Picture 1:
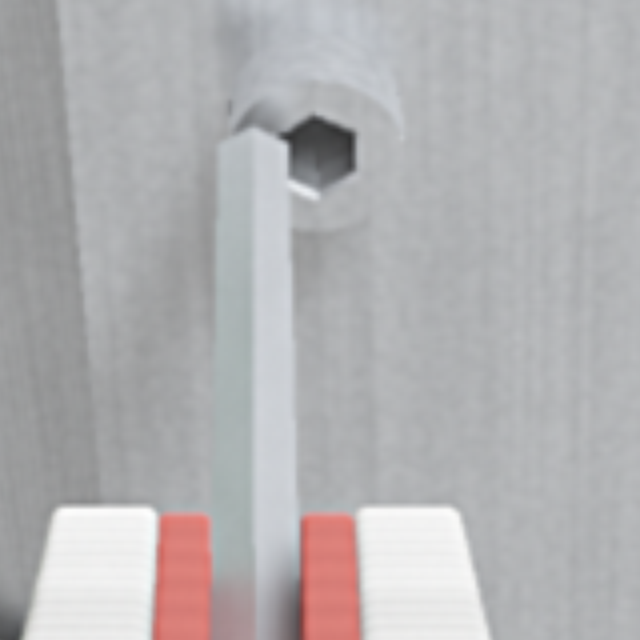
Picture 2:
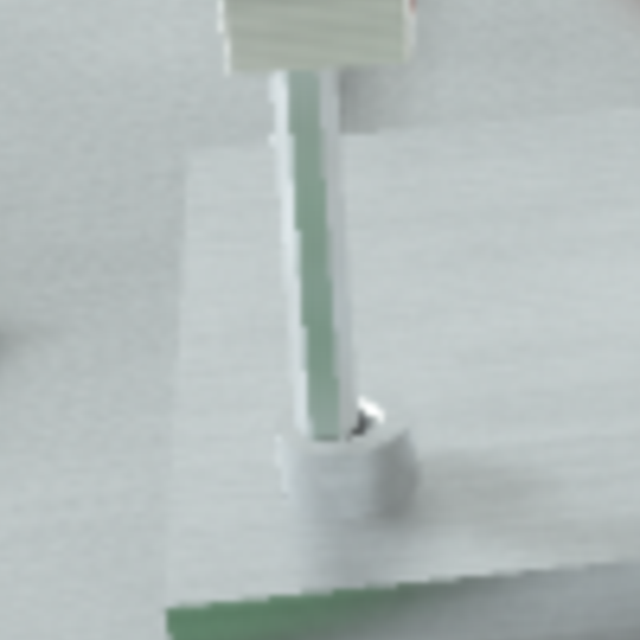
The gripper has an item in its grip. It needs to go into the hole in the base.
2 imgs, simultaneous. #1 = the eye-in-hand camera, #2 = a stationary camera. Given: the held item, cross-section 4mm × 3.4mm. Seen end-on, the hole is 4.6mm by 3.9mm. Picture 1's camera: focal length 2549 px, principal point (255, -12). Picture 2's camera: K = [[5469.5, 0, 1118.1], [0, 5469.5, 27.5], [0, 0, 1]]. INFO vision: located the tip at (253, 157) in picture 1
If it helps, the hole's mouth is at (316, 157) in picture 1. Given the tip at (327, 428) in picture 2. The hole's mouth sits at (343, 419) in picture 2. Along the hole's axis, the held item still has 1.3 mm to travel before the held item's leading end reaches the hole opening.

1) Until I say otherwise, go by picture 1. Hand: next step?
Swing the item's tail end 3 degrees to the near side, pivoting on its tip. Turn it 2 degrees counterclockwise, as seen from its tail end. Move the item 3.2 mm right and 0.8 mm to the far side. Then guide it straight in.
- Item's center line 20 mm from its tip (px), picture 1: (254, 423)
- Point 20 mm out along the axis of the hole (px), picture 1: (326, 401)
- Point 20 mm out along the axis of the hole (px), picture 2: (310, 147)
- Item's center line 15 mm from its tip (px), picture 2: (313, 223)
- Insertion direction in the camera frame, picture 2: [0.04, 0.89, 0.46]
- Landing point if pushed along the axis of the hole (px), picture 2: (329, 446)
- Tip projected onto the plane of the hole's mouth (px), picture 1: (253, 143)
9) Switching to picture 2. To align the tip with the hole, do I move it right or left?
Right
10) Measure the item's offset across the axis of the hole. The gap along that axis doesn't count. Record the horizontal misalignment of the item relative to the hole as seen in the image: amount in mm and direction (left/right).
1.1 mm left
